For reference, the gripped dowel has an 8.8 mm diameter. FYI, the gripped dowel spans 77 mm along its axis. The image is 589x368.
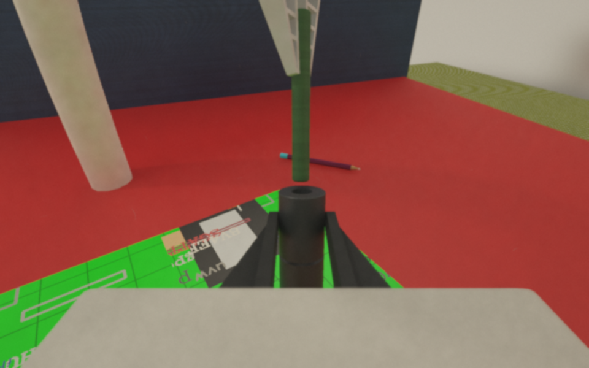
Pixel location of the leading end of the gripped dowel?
(300, 180)
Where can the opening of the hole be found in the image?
(301, 191)
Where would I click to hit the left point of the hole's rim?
(291, 191)
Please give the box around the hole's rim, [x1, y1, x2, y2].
[291, 188, 312, 194]
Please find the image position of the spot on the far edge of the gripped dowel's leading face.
(300, 179)
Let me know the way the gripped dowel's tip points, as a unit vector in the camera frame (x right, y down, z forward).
[0.00, 0.98, 0.20]
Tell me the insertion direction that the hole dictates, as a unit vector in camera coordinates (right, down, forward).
[0.00, 0.97, 0.25]
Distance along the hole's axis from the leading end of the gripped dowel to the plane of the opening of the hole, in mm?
3 mm
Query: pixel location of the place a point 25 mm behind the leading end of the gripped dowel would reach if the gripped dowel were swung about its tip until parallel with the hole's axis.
(301, 130)
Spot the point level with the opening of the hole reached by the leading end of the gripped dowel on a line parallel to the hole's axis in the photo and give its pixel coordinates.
(300, 186)
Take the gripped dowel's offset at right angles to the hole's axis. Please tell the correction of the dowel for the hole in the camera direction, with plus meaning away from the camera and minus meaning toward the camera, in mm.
-8 mm
